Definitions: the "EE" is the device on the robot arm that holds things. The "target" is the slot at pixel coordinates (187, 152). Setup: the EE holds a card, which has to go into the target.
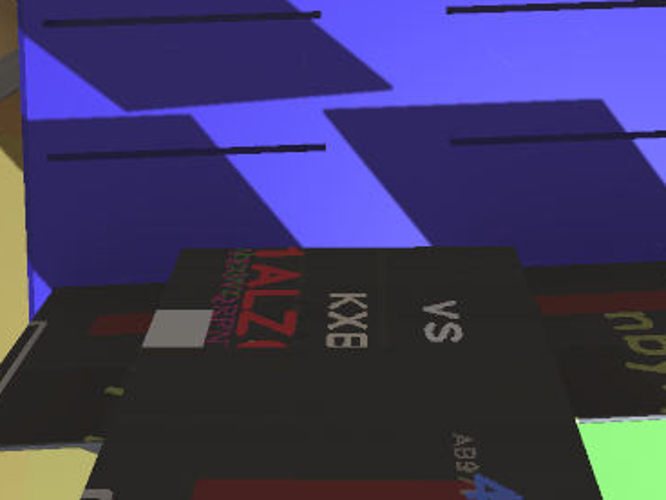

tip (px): (346, 249)
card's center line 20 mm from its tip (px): (344, 325)
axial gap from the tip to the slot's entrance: 29.7 mm
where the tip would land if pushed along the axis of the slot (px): (338, 193)
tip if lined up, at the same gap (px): (162, 199)
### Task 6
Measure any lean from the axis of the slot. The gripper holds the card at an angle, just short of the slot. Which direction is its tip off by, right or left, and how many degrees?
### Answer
Right, 3 degrees
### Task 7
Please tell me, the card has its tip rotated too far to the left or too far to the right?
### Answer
Too far to the right.
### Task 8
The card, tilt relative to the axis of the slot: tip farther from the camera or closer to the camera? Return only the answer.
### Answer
closer
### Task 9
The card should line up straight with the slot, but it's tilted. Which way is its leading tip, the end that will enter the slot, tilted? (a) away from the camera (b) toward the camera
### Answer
b
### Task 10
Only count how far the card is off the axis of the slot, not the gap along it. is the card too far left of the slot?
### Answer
no
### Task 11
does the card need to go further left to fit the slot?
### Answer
yes
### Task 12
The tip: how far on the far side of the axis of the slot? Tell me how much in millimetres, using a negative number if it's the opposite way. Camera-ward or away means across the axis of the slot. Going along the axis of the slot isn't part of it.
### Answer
+3.6
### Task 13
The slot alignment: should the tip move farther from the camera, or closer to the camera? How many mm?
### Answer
3.6 mm closer
